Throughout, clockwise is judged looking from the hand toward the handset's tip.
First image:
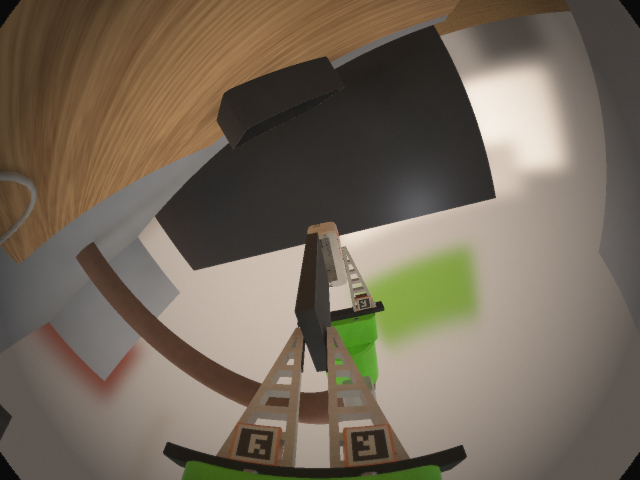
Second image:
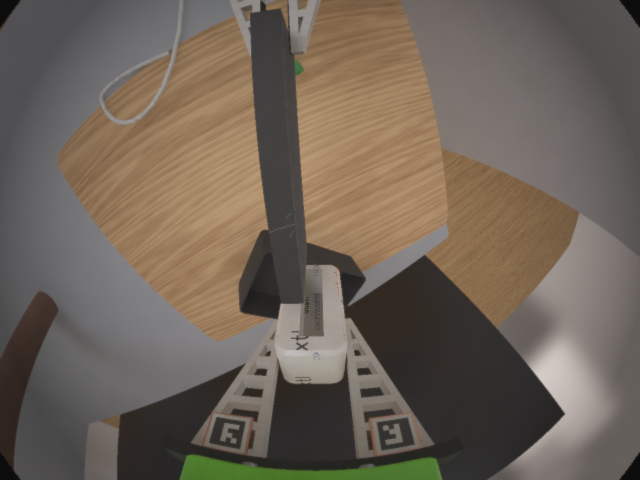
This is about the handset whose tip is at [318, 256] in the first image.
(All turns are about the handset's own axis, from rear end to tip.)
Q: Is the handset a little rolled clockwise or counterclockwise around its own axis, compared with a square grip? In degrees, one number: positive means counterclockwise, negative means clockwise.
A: 11

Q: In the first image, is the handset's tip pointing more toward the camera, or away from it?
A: away

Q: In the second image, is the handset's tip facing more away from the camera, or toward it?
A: away

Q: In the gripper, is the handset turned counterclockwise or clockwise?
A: counterclockwise
